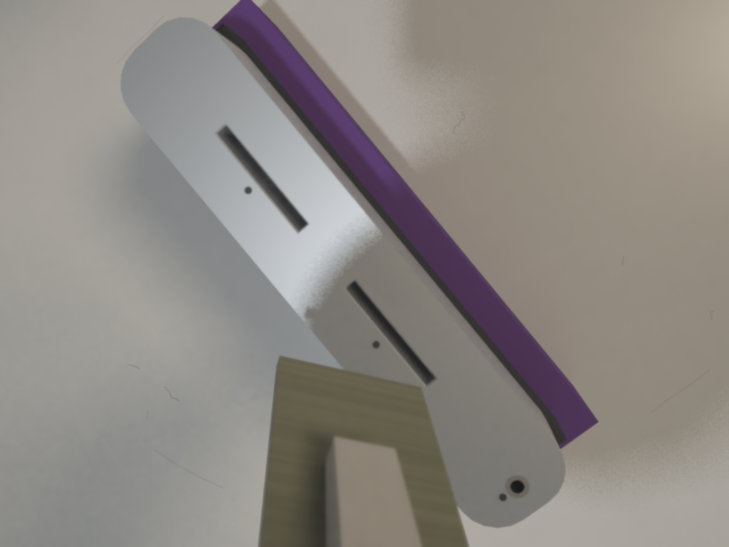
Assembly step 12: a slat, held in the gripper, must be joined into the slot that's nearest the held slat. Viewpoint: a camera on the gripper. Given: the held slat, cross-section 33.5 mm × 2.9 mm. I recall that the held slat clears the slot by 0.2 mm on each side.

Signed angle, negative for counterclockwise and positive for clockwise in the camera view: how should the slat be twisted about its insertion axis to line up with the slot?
32.9°

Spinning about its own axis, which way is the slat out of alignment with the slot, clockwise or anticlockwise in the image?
It's out anticlockwise.

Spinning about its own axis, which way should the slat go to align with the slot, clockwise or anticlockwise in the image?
It should go clockwise.

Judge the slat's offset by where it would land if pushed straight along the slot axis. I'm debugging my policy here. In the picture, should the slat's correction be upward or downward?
Upward

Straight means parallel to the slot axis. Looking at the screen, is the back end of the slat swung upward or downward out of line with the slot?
downward

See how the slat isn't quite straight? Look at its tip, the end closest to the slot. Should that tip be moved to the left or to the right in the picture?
Right

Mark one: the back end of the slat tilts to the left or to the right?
right

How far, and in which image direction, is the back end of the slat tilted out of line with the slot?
11.1° to the right

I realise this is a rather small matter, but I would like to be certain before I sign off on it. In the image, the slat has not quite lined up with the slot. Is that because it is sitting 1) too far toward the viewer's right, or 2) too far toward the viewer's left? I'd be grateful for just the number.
2

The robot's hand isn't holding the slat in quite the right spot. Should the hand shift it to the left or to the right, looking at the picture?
It should shift it to the right.
